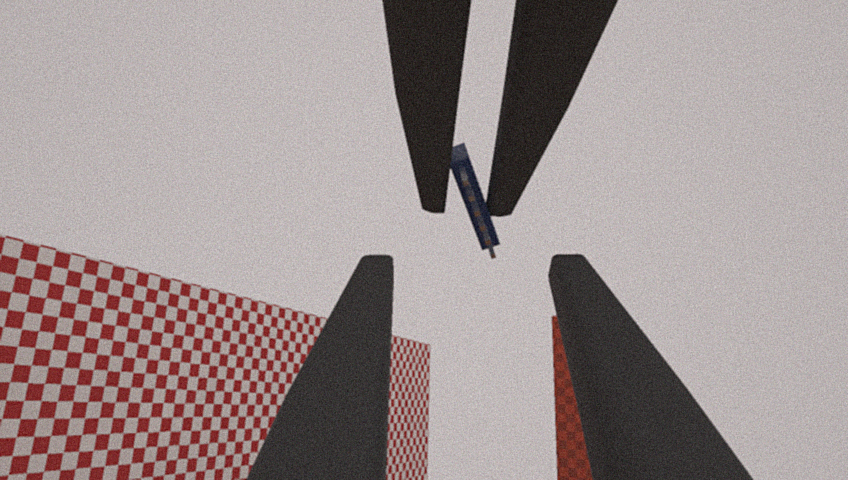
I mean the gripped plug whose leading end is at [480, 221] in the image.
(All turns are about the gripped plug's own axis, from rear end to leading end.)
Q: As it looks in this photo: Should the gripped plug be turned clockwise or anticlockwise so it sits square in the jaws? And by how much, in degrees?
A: 26° clockwise
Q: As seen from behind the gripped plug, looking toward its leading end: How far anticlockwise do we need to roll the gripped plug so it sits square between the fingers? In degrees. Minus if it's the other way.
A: 26
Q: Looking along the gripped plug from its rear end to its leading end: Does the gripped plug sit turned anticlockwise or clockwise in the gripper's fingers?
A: clockwise
